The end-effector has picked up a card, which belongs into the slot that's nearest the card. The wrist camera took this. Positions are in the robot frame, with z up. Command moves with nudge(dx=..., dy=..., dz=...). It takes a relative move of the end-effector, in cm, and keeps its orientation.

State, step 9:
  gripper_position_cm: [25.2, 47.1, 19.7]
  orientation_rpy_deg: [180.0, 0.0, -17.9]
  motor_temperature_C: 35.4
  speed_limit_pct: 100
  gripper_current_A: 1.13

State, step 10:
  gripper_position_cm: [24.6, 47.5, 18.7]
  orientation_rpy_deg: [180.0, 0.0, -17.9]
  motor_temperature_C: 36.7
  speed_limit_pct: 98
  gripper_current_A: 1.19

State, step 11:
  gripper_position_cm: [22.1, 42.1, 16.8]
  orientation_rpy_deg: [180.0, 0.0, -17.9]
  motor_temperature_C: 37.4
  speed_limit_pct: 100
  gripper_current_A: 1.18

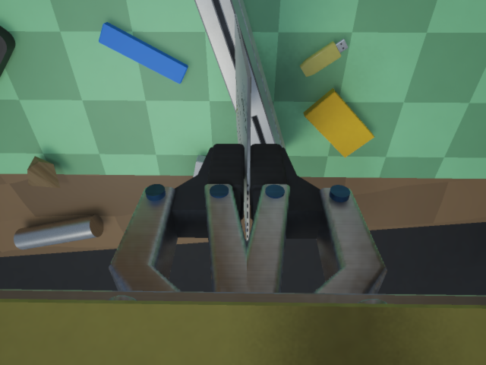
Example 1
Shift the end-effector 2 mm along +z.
nudge(dx=0.0, dy=0.0, dz=0.2)
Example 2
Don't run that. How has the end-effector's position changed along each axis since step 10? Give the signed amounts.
[-2.5, -5.4, -1.9]
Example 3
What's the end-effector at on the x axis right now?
22.1 cm
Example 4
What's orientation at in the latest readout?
[180.0, 0.0, -17.9]
